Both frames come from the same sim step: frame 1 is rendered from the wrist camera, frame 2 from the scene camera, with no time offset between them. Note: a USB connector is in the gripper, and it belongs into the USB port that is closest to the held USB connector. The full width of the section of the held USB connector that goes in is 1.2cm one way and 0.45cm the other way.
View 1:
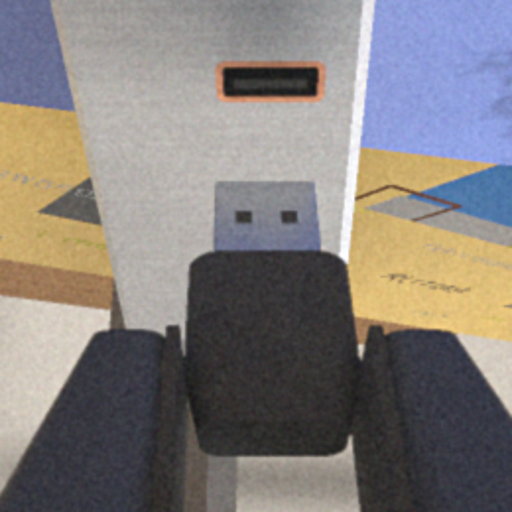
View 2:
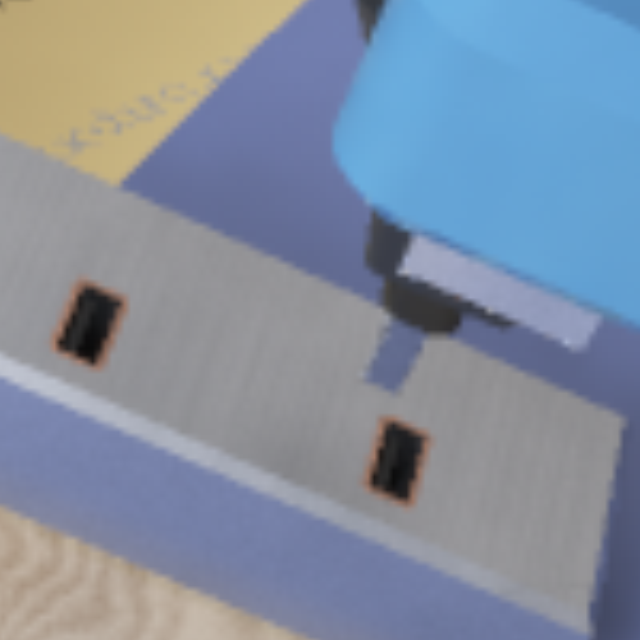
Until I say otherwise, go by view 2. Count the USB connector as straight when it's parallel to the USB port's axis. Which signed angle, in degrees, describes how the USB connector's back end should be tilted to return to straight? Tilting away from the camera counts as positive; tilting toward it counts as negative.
+3°

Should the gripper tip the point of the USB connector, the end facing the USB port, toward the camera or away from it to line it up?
Toward the camera

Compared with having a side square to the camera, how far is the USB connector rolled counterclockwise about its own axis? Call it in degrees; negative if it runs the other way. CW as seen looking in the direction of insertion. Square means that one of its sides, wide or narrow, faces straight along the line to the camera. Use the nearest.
5
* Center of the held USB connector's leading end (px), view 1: x=264, y=192
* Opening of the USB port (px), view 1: x=270, y=82
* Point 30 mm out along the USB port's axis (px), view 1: x=269, y=266
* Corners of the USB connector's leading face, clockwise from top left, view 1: x=215, y=180, x=314, y=180, x=311, y=204, x=215, y=204
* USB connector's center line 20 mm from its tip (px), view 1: x=269, y=340
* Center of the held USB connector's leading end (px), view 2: x=390, y=356
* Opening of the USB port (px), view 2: x=397, y=461
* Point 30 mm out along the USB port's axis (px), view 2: x=504, y=283
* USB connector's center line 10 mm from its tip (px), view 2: x=421, y=296
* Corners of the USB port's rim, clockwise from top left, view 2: x=387, y=419, x=425, y=436, x=407, y=504, x=368, y=486
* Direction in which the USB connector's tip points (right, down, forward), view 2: [-0.42, 0.71, 0.57]
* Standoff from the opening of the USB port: 13 mm
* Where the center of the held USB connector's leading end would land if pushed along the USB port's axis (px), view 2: x=345, y=433
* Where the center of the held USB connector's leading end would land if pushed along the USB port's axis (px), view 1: x=265, y=122
